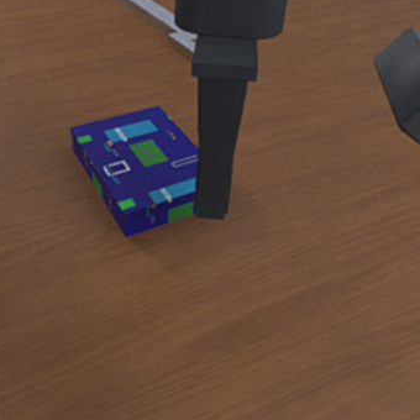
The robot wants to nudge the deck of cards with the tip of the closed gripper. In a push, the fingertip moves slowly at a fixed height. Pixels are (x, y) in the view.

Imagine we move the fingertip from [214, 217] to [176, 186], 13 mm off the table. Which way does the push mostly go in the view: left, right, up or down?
left

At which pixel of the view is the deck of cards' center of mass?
[144, 163]

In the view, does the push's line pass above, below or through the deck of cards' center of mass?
Through it

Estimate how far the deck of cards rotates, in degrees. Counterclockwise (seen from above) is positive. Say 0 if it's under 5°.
0
